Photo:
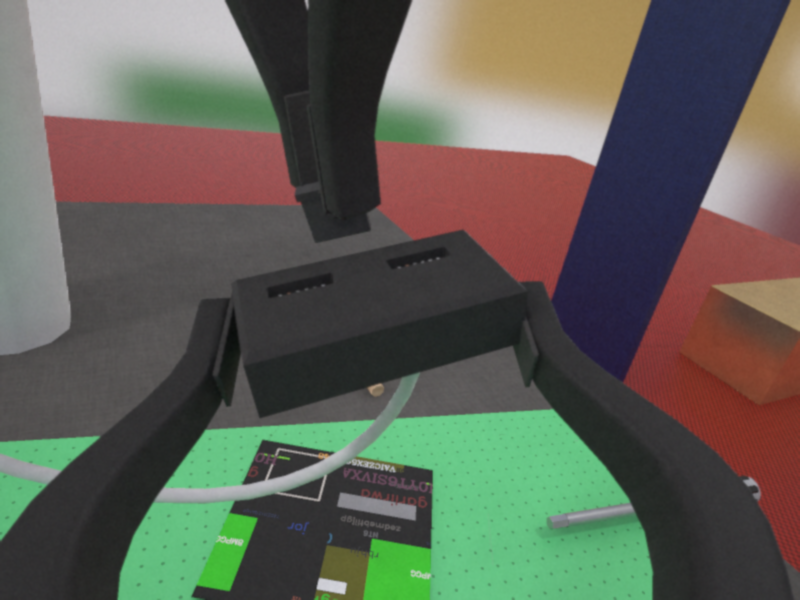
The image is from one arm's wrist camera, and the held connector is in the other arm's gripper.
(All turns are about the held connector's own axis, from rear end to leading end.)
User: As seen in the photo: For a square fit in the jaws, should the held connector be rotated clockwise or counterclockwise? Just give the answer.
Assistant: counterclockwise
